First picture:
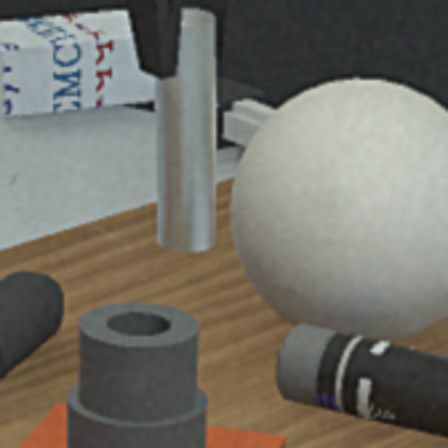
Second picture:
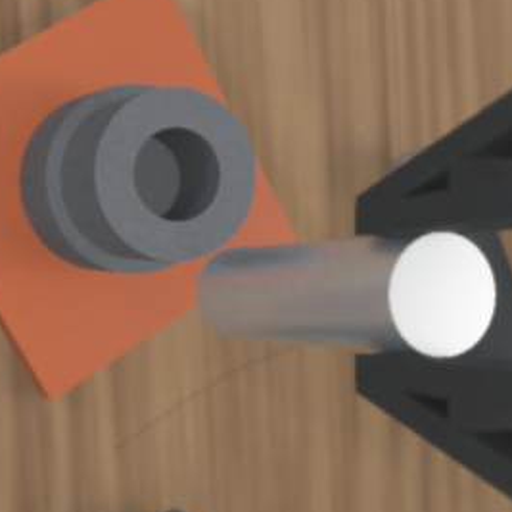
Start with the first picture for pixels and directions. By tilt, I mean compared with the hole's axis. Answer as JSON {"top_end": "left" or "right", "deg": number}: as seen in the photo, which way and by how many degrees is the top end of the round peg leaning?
{"top_end": "left", "deg": 2}
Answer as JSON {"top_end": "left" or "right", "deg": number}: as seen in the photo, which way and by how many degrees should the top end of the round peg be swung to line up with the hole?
{"top_end": "right", "deg": 2}
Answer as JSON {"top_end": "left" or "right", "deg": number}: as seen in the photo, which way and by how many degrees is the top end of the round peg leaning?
{"top_end": "left", "deg": 2}
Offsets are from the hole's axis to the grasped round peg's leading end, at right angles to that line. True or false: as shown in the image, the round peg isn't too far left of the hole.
True
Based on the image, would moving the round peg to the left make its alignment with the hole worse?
No
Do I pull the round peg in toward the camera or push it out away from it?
Pull it in toward the camera, 12.3 mm.
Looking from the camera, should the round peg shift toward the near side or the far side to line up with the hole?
Near side
